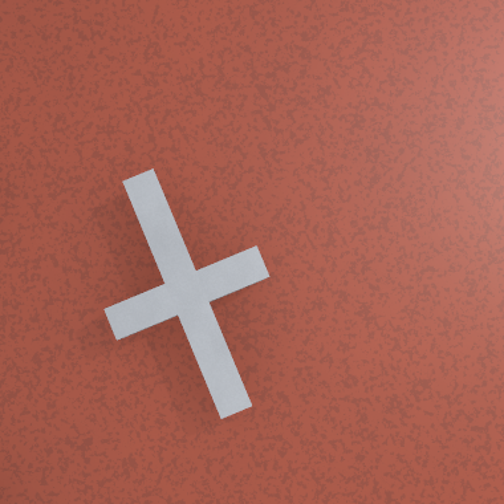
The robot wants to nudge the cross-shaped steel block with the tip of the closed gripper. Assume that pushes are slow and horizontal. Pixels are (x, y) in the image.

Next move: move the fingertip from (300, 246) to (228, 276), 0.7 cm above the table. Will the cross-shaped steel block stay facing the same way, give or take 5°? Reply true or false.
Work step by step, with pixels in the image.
In the image, it goes mostly left.
The center of mass is at (186, 293).
The push's line passes through the center of mass.
Pushing left, through the center of mass, slides it with almost no turn.
Answer: true
